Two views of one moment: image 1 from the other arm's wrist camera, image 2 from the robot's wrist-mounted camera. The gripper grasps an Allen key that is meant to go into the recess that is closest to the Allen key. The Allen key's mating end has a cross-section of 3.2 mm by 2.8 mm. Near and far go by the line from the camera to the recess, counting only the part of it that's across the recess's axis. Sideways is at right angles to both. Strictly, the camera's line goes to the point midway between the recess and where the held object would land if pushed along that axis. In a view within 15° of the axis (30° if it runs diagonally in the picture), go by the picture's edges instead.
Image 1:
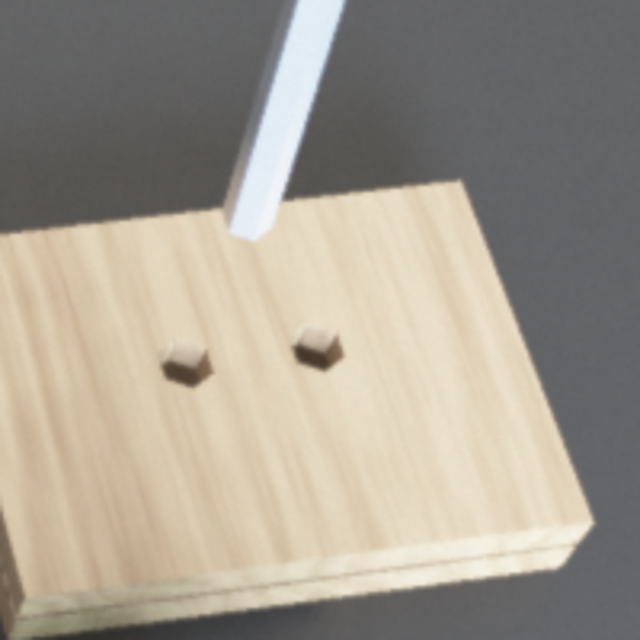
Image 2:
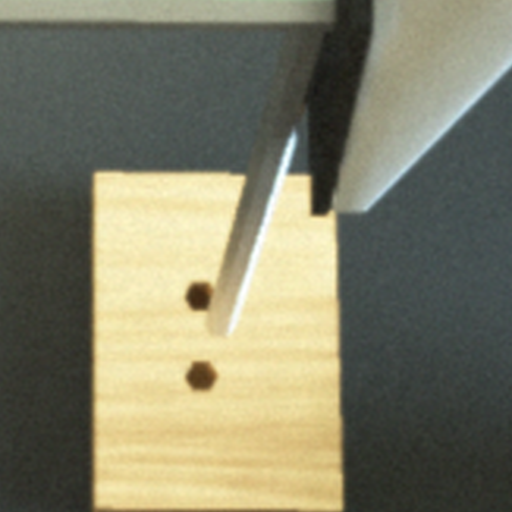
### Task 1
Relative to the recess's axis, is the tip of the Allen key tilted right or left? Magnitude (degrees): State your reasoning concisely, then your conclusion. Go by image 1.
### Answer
Tip at (246, 221)
20 mm back along its center line: (302, 36)
If it were straight, that would be at (327, 40)
The difference has a component of 24.1 px left
At about 17.46 px/mm, that's 24.1 / 17.46 = 1.4 mm
Its tail end leans asin(1.4 / 20) = 4° that way, so its tip points right
Answer: 4 degrees right
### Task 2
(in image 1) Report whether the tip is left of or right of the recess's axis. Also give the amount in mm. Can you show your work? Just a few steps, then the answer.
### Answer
Tip at (246, 221), recess at (185, 363)
Gap along the axis ≈ 18.9 mm
Pushed straight in, it lands at (181, 365)
Its miss has a component of 3.1 px left
Scale that way ≈ 14.81 px/mm
Offset = 3.1 / 14.81 = 0.2 mm
Answer: 0.2 mm left
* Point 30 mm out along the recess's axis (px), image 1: (294, 122)
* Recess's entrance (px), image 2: (201, 375)
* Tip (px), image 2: (219, 325)
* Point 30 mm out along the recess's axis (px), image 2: (229, 286)
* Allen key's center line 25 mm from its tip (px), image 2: (239, 257)
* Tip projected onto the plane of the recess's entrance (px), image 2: (202, 378)
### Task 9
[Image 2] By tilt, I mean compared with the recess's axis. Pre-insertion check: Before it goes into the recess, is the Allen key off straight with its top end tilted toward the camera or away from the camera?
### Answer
Its top end is tilted 4° toward the camera.
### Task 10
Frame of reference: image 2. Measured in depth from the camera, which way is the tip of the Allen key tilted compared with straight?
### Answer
Away from the camera
